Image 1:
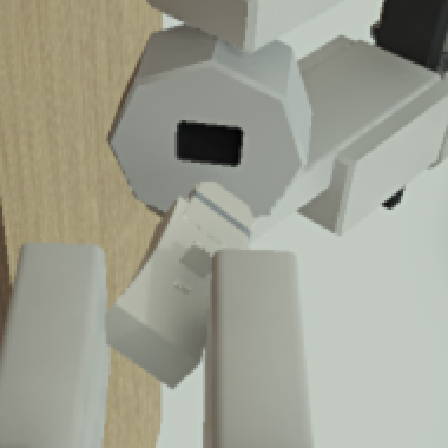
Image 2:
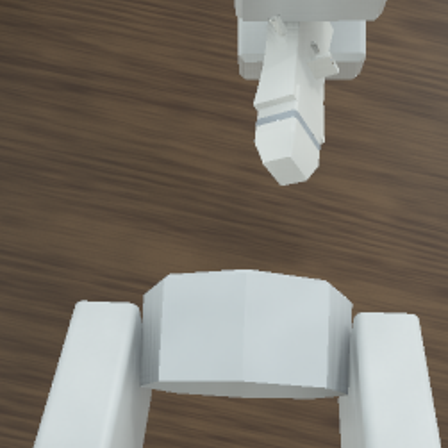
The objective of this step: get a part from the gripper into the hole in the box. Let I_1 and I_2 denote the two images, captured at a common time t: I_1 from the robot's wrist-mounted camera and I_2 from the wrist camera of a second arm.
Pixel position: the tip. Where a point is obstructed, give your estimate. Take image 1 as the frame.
(222, 203)
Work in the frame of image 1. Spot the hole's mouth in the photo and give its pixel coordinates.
(208, 144)
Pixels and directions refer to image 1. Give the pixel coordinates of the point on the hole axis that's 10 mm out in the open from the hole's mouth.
(200, 180)
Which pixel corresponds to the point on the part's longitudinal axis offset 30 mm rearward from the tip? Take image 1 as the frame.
(152, 333)
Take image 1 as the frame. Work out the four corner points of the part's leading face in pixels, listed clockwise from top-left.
(212, 179), (250, 207), (232, 227), (195, 200)
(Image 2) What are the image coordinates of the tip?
(285, 171)
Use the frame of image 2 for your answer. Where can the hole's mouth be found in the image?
(260, 294)
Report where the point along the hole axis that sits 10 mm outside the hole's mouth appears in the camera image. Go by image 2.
(262, 235)
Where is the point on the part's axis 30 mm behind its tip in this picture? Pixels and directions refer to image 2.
(300, 22)
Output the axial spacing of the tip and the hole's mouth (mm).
19.3 mm
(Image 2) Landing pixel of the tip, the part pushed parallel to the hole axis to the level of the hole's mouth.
(281, 289)
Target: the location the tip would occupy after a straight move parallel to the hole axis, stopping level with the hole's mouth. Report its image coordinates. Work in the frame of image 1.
(236, 130)
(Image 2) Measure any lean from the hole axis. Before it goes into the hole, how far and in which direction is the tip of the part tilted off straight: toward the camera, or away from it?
11° toward the camera
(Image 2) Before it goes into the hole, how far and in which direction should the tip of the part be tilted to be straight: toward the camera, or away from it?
11° away from the camera
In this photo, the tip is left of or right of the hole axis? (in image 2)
right
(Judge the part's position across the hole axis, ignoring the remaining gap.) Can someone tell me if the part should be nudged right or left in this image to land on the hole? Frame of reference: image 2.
It should be nudged left.
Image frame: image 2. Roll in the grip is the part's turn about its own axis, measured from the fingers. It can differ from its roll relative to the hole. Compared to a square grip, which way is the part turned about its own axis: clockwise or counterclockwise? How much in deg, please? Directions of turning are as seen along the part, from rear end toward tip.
clockwise, 30°
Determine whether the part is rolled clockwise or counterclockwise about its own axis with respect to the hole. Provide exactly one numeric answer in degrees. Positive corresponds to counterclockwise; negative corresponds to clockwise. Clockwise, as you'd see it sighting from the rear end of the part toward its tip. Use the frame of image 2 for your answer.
-29
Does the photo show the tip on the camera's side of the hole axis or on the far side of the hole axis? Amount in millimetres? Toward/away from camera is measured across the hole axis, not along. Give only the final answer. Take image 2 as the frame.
camera's side, 4.4 mm
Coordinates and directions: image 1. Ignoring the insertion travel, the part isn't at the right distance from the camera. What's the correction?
Move it farther from the camera.
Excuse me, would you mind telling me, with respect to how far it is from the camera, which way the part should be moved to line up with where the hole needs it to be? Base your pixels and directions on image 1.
Farther from the camera
